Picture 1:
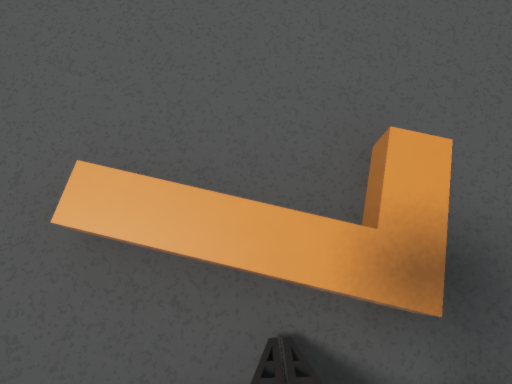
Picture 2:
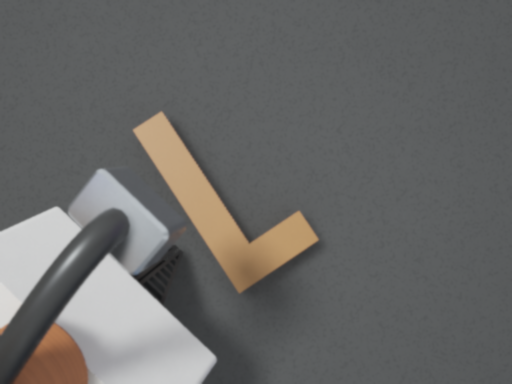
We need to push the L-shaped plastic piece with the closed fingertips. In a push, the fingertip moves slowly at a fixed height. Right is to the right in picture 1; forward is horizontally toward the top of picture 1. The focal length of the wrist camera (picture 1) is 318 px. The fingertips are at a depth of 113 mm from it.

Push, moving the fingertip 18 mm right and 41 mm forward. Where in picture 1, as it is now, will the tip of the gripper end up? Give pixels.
[322, 232]

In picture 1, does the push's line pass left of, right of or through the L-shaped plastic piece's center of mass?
Right of it

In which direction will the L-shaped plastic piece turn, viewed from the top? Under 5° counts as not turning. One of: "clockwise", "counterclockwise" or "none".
counterclockwise
